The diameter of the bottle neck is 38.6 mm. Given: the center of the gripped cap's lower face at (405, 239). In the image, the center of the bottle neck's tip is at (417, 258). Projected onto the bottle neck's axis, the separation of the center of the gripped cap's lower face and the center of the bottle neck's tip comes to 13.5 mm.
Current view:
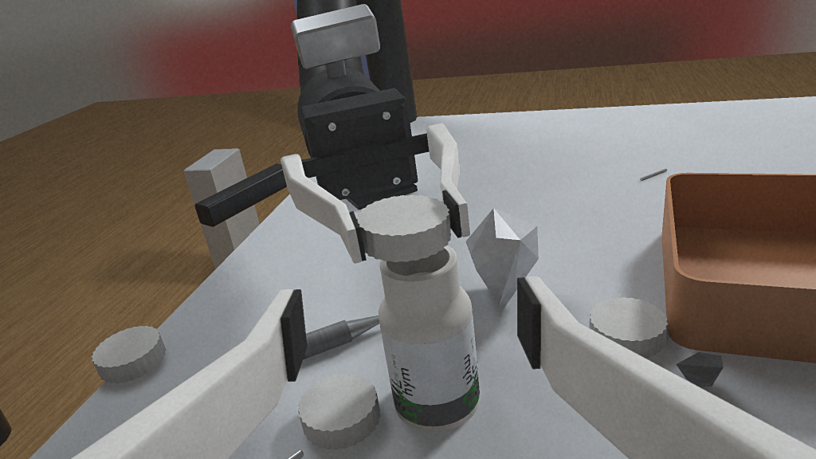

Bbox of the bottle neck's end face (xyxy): [381, 240, 454, 279]
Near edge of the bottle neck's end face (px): (420, 278)
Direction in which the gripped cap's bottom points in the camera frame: [0.09, 0.89, 0.45]
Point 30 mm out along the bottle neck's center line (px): (410, 204)
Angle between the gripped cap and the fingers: 90°
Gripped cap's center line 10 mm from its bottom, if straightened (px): (402, 220)
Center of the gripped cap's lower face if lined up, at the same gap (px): (414, 235)
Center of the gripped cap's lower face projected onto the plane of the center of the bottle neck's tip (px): (408, 263)
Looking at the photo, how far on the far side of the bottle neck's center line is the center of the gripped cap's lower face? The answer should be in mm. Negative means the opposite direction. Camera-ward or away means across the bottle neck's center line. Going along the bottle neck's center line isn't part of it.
-2.8
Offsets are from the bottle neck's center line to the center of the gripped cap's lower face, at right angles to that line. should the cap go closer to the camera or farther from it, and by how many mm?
farther from the camera, 2.8 mm
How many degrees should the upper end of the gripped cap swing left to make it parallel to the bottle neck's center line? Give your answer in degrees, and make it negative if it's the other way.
2
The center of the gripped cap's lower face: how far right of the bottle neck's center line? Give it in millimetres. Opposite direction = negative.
-4.7
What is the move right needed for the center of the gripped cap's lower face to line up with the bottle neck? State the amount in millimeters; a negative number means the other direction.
4.7
